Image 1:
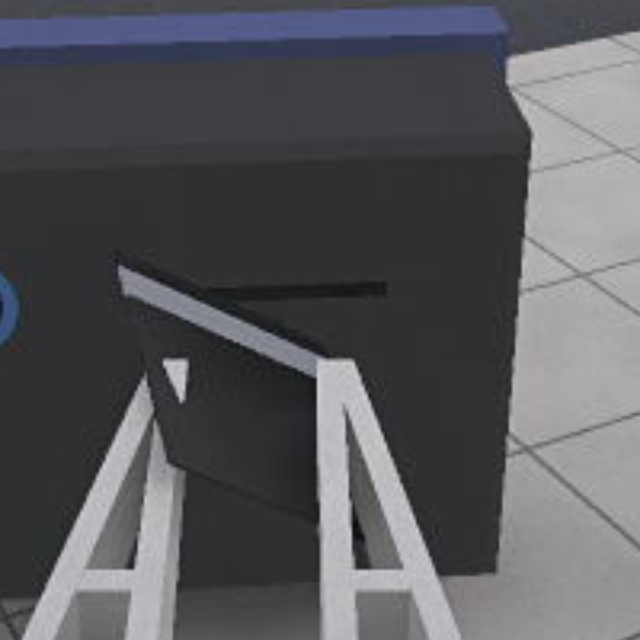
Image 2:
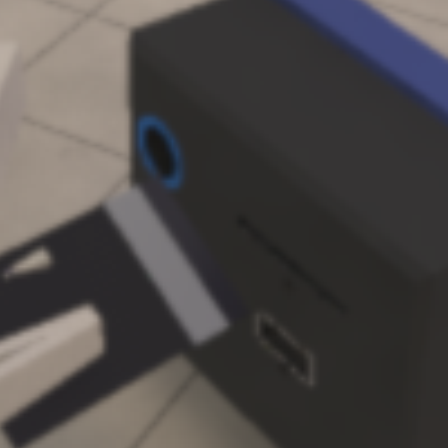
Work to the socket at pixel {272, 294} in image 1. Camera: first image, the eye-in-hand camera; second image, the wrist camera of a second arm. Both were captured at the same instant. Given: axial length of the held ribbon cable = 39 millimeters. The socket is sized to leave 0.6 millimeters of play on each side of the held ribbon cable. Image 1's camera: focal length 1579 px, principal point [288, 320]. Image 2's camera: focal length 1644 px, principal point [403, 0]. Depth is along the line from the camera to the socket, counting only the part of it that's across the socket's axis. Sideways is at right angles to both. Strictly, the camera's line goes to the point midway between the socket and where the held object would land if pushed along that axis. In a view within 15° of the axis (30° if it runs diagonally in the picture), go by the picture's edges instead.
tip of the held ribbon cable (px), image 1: [220, 299]
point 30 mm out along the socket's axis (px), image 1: [296, 458]
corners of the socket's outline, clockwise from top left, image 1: [154, 291], [388, 282], [387, 297], [155, 306]
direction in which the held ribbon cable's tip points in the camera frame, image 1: [-0.20, -0.42, 0.88]
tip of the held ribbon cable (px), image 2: [203, 243]
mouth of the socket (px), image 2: [289, 265]
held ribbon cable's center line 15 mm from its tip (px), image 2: [119, 289]
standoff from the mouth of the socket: 11 mm
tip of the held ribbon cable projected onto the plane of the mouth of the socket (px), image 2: [266, 213]
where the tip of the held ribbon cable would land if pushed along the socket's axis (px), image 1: [216, 247]
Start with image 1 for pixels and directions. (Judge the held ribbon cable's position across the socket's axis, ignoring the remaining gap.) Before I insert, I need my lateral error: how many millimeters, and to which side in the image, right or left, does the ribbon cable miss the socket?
5 mm, left
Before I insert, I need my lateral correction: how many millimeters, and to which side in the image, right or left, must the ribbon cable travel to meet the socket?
5 mm, right
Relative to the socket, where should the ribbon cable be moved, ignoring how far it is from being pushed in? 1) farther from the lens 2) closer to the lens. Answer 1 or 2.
1
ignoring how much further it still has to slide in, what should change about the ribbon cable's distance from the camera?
make it farther
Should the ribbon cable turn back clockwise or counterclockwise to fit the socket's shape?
counterclockwise
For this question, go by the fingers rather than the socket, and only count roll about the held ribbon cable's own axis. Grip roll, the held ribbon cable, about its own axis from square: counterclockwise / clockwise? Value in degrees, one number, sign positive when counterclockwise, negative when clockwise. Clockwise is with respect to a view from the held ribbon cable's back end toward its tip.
-30.7
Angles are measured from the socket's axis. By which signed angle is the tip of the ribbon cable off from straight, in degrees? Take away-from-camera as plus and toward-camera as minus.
+3.5°
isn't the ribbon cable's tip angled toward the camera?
no
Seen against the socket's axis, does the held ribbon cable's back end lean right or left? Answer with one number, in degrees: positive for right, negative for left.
+7.0
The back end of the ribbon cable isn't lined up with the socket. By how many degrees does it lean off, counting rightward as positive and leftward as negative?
+7.0°
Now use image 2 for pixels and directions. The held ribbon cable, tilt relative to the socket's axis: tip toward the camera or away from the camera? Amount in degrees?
away, 7.5°
